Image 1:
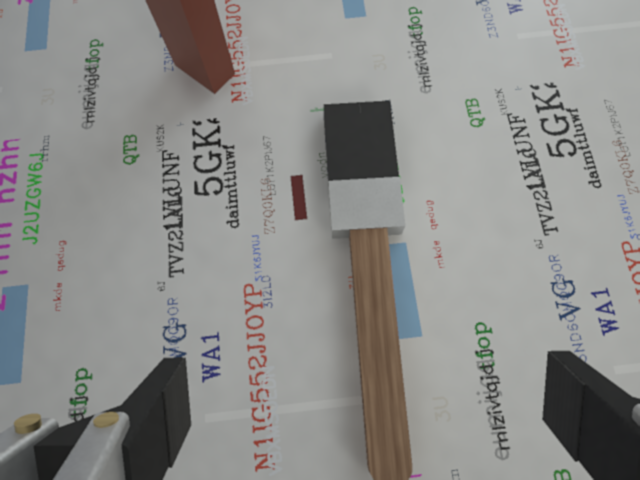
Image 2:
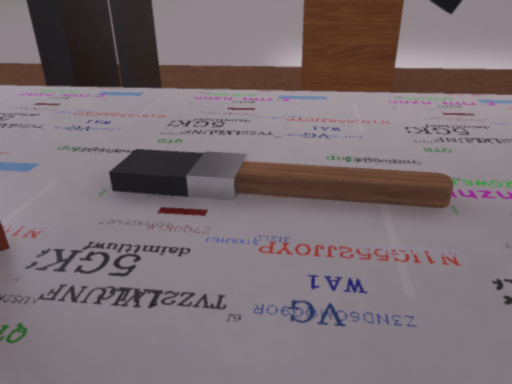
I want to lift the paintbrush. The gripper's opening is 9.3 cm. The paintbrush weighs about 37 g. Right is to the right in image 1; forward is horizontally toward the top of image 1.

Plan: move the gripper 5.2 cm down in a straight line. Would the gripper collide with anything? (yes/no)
no
